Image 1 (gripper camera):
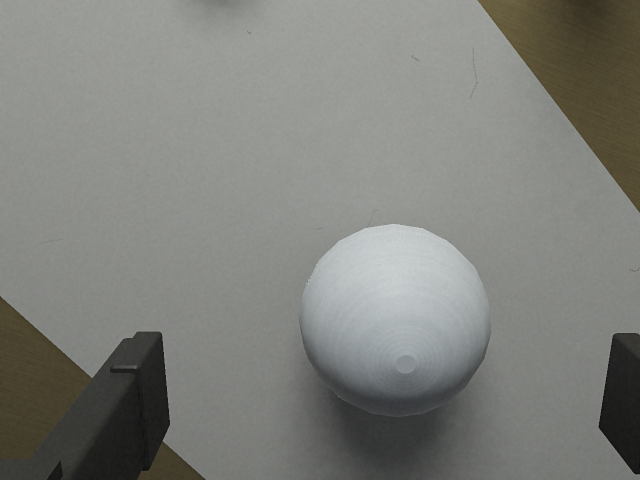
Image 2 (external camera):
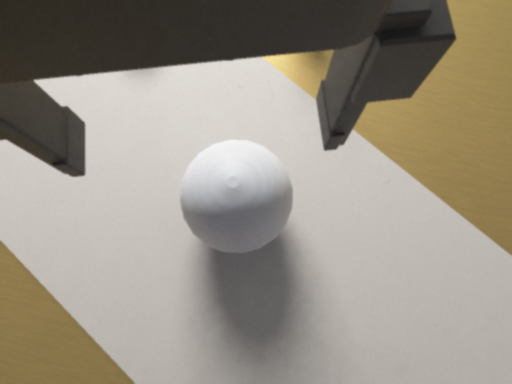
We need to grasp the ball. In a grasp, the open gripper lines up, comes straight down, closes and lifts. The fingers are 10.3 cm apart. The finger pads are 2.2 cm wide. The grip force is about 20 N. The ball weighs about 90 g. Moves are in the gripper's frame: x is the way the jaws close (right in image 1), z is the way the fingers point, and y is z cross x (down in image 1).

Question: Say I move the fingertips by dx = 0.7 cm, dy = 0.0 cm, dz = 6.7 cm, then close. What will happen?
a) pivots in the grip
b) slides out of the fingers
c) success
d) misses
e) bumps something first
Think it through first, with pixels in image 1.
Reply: Open fingertips: (238, 282) and (532, 282)
Their height above the table: 3.1 cm
Way in: clear.
The fingers overlap it by 3.5 cm from their tips.
Width at the pads: 6.5 cm
Once gripped, the pads press on it about 10° from head-on.
Weight: about 90 g
Center of mass: (393, 318), 1.3 cm horizontally from the middle of where it's gripped
The pads can hold that.
Answer: c

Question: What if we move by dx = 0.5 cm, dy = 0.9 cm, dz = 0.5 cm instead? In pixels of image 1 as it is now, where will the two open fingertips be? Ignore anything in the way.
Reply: (196, 402) and (612, 404)

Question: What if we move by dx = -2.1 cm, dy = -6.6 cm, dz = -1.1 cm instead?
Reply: (8, 92) and (564, 91)

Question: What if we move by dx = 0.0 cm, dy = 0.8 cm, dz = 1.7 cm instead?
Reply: (187, 372) and (571, 374)

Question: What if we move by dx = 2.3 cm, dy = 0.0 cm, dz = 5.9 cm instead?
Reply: (282, 289) and (590, 290)

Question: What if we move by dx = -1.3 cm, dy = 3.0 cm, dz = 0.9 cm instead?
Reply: (136, 460) and (521, 463)

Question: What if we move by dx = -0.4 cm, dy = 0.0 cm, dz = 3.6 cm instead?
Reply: (186, 317) and (533, 318)

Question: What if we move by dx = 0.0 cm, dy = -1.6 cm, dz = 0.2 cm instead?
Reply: (163, 314) and (610, 315)
